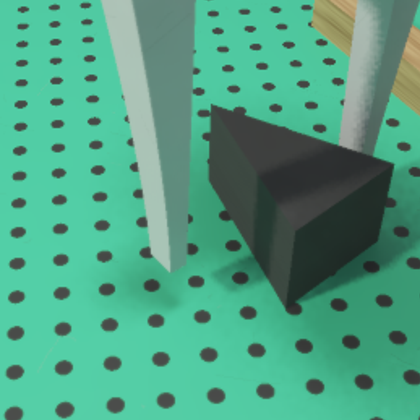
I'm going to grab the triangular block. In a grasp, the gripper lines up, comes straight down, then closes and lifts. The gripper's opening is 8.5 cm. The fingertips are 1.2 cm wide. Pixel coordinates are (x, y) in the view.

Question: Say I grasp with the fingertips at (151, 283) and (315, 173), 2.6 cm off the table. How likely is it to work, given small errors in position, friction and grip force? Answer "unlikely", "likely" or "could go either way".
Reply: unlikely
